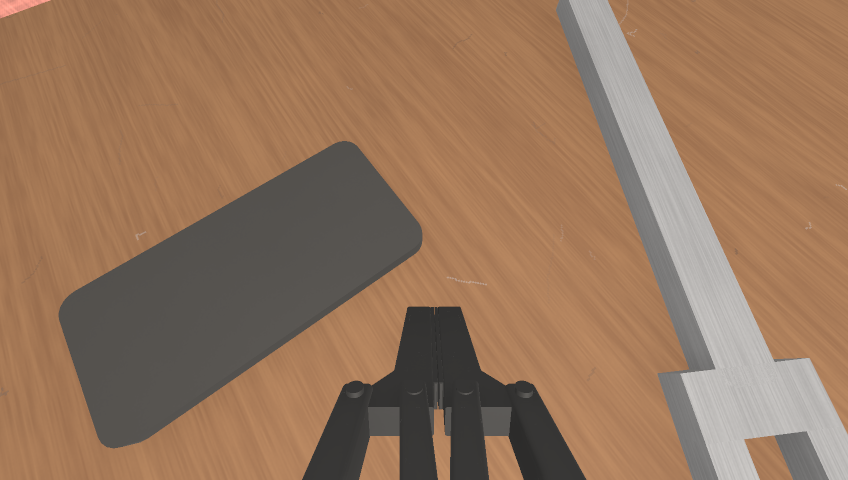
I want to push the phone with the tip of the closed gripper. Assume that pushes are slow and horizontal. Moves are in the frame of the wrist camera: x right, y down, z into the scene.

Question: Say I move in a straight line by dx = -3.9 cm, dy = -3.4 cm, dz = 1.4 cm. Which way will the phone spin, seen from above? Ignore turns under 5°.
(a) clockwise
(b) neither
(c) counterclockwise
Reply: c

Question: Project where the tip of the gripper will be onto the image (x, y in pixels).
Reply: (344, 231)
